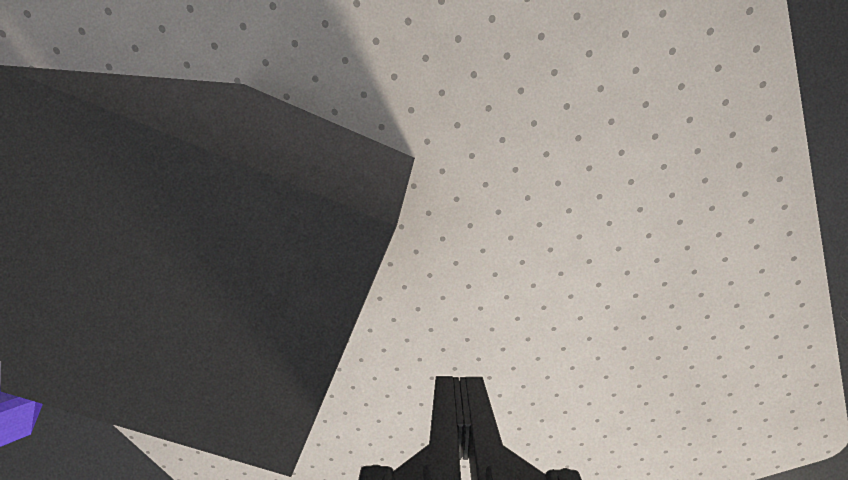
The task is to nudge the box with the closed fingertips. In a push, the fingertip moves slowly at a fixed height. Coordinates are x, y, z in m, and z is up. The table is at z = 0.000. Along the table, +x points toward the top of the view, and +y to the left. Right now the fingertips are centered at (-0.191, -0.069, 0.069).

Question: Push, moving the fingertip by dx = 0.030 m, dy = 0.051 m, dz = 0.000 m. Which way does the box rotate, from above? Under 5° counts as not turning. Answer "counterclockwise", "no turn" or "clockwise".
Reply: no turn
